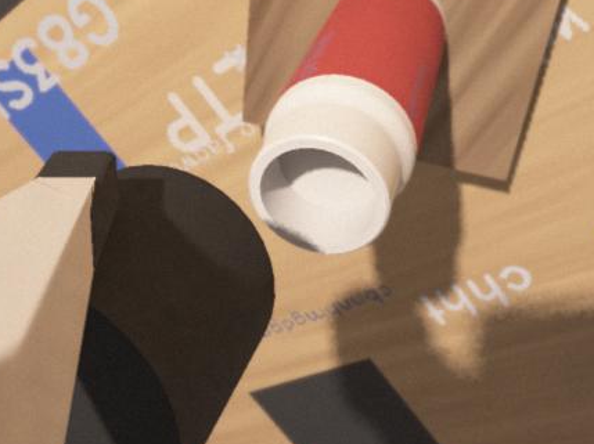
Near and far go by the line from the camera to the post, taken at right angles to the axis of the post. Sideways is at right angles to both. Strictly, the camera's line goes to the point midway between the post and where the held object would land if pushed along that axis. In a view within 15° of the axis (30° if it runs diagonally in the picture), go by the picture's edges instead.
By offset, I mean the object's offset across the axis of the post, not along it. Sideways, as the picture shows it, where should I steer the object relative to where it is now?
Further right
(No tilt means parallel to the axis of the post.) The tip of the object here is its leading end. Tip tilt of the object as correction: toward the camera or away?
As correction, the tip should be tilted 13° toward the camera.
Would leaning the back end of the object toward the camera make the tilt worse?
Yes
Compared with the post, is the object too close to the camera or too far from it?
Too close
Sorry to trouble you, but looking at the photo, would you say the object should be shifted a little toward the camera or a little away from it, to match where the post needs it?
away
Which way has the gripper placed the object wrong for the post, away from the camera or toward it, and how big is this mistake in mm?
Toward the camera, 2 mm.
